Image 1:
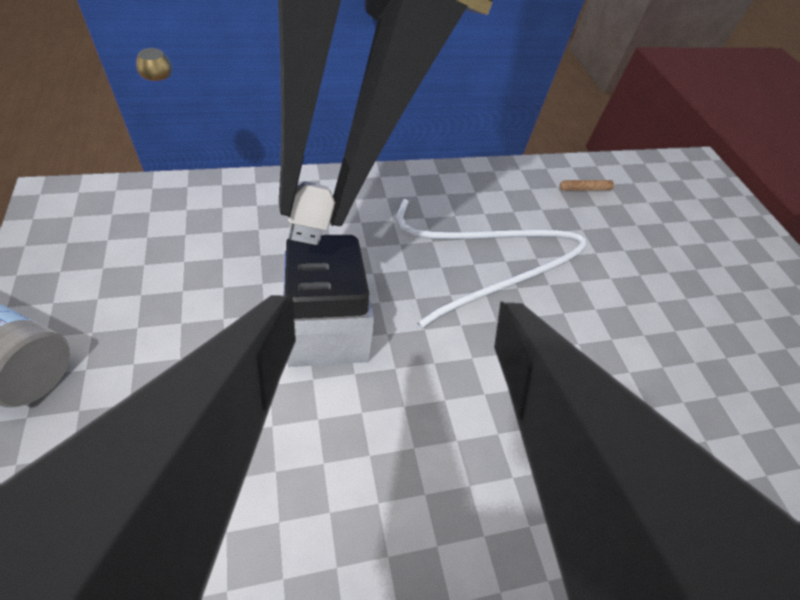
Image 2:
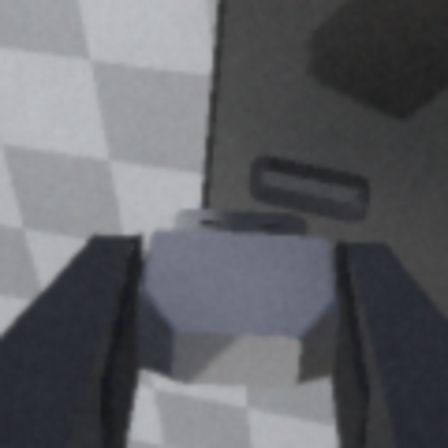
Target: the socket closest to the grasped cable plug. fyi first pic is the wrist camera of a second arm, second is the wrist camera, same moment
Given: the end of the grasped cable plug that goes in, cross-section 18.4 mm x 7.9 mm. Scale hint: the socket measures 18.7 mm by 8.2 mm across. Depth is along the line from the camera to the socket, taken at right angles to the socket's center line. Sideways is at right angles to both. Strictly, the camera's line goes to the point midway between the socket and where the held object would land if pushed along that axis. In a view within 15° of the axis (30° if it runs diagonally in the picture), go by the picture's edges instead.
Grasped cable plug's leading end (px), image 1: (303, 239)
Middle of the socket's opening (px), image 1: (313, 267)
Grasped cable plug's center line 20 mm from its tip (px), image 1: (311, 208)
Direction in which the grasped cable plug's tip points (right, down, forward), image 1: [-0.31, 0.82, 0.49]
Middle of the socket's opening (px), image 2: (308, 189)
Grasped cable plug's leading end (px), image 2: (239, 236)
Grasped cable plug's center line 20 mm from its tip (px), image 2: (237, 303)
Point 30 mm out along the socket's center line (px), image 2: (254, 283)
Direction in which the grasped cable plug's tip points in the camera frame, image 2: [0.03, -0.43, 0.90]
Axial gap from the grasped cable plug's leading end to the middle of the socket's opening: 19.4 mm
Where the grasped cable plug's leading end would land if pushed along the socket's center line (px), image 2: (275, 180)
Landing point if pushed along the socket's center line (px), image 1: (304, 267)
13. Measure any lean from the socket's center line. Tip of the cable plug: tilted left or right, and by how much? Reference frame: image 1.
Left by 15°
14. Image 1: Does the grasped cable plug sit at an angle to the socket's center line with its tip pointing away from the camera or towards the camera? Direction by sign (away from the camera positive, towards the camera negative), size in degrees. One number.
-5
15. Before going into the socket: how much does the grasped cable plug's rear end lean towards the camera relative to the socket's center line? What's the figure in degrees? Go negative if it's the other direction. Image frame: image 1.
-5
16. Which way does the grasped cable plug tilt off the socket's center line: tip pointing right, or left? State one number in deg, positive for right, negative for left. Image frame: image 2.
-12
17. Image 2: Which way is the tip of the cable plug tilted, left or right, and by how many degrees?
Left, 12 degrees
